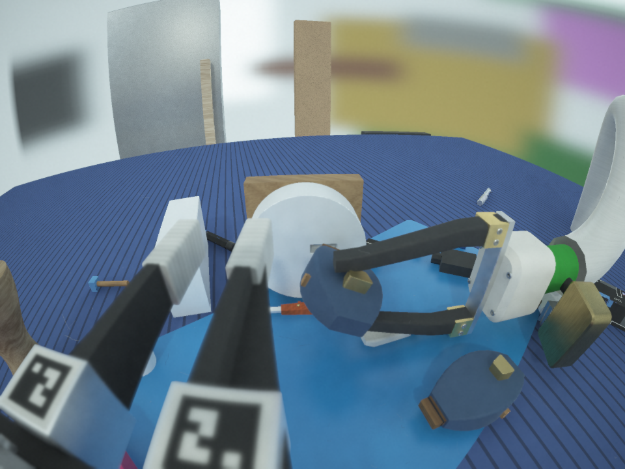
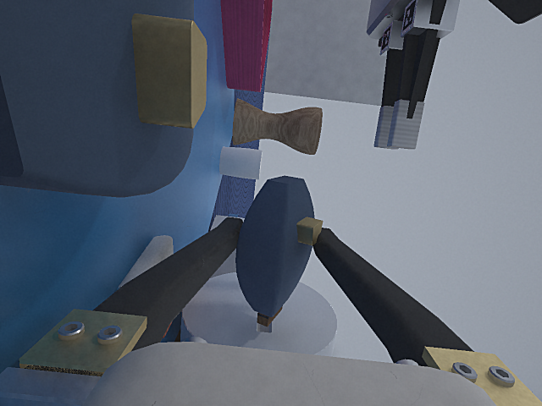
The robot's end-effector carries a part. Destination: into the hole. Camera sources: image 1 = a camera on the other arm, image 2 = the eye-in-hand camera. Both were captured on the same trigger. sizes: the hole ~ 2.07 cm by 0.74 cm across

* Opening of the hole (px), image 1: [323, 248]
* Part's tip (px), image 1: [332, 250]
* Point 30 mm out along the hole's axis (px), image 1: [327, 271]
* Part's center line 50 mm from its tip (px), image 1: [342, 293]
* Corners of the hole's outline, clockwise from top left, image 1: [310, 245], [336, 244], [336, 252], [310, 253]
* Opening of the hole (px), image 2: [264, 320]
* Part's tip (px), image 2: [269, 316]
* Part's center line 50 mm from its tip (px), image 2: [279, 233]
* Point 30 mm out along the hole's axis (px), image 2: [270, 274]
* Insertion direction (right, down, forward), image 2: [-0.11, 0.96, 0.24]
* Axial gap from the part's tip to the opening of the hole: 7 mm
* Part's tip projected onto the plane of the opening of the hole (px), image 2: [268, 327]
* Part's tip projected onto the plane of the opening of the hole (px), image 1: [331, 245]

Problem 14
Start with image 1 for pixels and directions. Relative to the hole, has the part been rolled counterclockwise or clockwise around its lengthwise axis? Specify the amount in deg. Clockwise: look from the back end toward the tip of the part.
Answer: Clockwise, 25 degrees

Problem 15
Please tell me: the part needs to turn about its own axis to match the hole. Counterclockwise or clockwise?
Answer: Counterclockwise

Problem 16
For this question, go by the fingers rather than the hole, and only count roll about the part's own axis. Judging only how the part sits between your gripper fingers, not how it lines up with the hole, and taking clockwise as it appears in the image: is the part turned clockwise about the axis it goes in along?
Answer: Yes

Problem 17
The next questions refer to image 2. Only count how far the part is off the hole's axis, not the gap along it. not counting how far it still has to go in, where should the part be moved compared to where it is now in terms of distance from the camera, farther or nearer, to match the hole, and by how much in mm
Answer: farther, 6 mm

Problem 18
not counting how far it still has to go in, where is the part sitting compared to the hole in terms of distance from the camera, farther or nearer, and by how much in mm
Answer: nearer, 6 mm
